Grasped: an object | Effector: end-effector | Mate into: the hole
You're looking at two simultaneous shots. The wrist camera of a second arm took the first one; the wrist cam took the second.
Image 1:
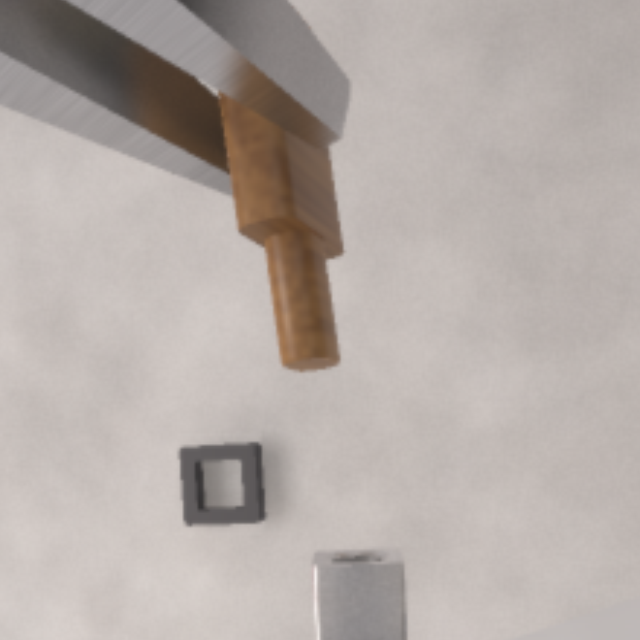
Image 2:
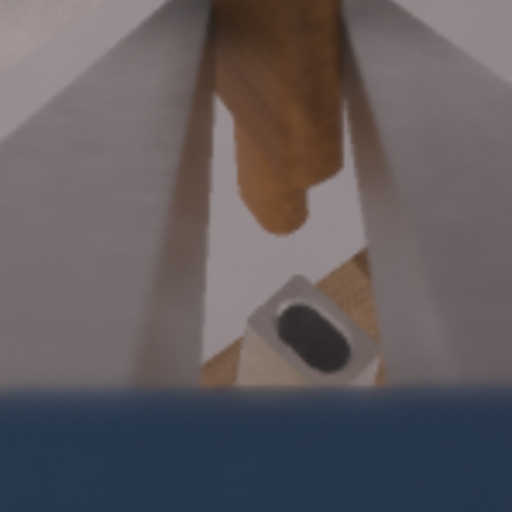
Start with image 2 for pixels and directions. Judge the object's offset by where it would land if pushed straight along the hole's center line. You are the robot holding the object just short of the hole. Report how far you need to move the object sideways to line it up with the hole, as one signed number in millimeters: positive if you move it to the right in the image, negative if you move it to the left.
+9.8 mm
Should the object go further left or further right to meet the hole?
right
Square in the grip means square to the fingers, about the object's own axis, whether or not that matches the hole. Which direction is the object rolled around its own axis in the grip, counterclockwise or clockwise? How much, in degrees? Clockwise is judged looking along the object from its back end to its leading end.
29 degrees counterclockwise
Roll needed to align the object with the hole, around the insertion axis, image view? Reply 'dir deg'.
ccw 17
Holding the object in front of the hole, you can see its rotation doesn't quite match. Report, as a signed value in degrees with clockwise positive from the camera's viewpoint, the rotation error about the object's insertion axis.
+17 degrees
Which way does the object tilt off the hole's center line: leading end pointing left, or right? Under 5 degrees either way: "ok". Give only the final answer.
Right
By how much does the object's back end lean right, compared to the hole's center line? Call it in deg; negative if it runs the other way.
-8
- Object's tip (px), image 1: [311, 364]
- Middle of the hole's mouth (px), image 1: [357, 556]
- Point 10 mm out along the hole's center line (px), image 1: [354, 490]
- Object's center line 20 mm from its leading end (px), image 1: [293, 238]
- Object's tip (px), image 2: [273, 202]
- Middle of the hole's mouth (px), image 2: [314, 334]
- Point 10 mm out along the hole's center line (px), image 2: [322, 296]
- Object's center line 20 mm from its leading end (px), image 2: [267, 106]
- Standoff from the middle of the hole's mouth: 29.3 mm
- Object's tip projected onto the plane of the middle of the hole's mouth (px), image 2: [252, 322]
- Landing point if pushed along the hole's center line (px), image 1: [320, 551]
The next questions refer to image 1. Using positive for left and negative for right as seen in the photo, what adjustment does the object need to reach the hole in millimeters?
-5.7 mm
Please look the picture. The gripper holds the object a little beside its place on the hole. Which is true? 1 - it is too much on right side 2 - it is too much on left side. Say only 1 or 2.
2
